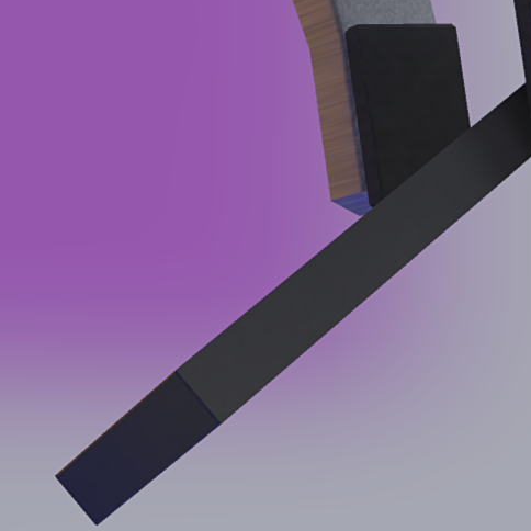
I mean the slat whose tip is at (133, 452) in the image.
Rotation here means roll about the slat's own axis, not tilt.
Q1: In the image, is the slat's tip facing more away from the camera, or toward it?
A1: toward
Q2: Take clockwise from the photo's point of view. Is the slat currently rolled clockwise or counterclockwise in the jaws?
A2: counterclockwise
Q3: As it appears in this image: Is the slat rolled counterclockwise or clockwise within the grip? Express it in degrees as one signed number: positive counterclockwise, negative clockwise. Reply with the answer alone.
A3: 16
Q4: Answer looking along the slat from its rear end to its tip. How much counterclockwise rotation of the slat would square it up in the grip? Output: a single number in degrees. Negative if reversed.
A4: 16
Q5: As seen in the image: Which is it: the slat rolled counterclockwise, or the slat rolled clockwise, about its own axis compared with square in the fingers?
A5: counterclockwise
